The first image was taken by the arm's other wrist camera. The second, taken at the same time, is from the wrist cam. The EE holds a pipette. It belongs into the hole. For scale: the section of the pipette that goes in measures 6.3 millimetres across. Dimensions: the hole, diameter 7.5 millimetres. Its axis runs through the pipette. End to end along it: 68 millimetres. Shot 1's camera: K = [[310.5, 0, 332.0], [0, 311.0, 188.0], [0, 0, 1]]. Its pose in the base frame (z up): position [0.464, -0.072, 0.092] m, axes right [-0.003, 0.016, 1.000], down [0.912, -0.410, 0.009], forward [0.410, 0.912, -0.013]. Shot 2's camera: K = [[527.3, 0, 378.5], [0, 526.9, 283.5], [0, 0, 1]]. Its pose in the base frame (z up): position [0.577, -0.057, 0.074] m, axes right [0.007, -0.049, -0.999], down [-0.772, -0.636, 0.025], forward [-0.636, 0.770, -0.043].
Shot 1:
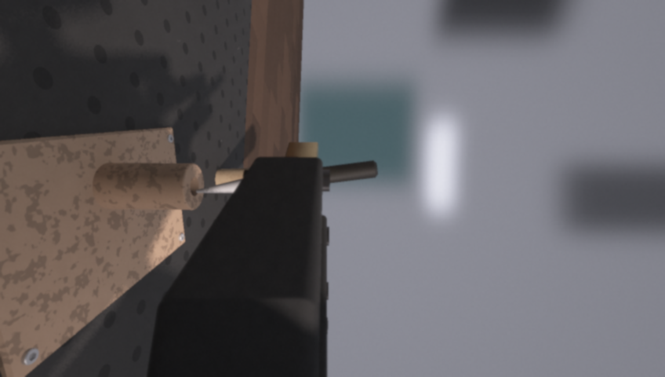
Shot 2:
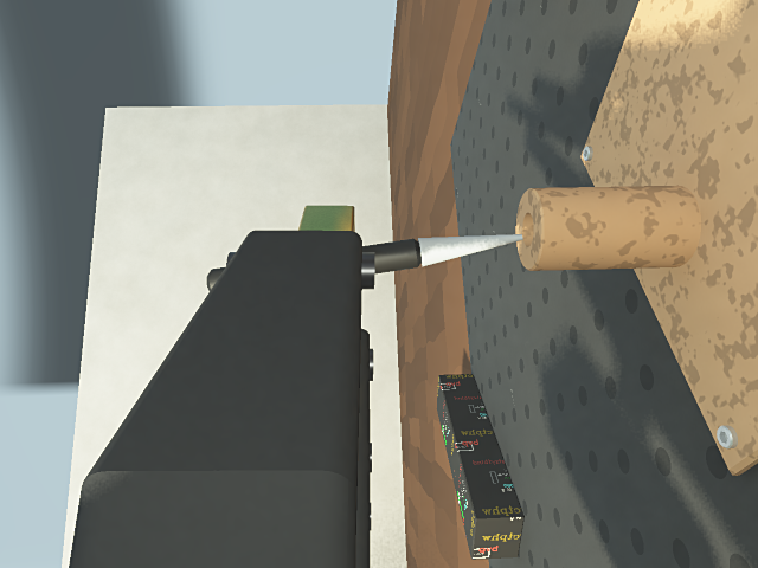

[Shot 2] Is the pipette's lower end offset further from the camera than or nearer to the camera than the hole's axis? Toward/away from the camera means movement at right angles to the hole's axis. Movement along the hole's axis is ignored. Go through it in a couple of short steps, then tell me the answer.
Shot 2: leading end at (521, 237), hole at (527, 229)
Shot 1: leading end at (197, 191), hole at (194, 186)
Let g be the gap along the axis, d the offset away from shot 2's camera, and s the offset downward in shot 2
s ≈ 1.5 mm
In shot 2 it looks 1.2 mm out along the axis: 0.95 g + 0.31 d = 1.2
In shot 1 it looks 1.8 mm across the axis (down is positive): -0.85 d - 0.52 s = 1.8
Solving: g = 2.3 mm, d = -3.0 mm
So: Nearer
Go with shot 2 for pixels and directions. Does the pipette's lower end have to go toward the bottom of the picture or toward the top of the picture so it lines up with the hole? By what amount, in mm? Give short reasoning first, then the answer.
Leading end at (521, 237), hole at (527, 229)
Gap along the axis ≈ 2.3 mm
Pushed straight in, it lands at (532, 236)
Its miss has a component of 7.1 px toward the bottom of the picture
Scale that way ≈ 4.63 px/mm
Offset = 7.1 / 4.63 = 1.5 mm
So: Up, 1.5 mm
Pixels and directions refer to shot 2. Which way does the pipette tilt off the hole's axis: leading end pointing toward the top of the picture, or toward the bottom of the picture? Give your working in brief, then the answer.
Leading end at (521, 237)
50 mm back along its center line: (292, 271)
If it were straight, that would be at (286, 242)
The difference has a component of 29.9 px toward the bottom of the picture
At about 4.67 px/mm, that's 29.9 / 4.67 = 6.4 mm
Its tail end leans asin(6.4 / 50) = 7° that way, so its leading end points toward the top of the picture
So: Up
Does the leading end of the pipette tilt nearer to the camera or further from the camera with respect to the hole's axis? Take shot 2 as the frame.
Nearer
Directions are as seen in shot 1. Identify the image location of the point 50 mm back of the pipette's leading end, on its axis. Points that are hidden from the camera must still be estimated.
(326, 175)
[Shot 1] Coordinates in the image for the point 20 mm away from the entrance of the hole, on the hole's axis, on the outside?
(245, 187)
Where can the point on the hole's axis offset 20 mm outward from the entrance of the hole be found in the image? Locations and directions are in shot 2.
(437, 231)
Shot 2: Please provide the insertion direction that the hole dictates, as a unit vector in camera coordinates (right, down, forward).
[1.00, -0.03, 0.04]
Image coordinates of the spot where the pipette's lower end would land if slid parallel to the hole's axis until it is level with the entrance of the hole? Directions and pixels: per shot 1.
(191, 191)
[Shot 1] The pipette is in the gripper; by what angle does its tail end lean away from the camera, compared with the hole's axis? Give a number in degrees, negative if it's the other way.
-4
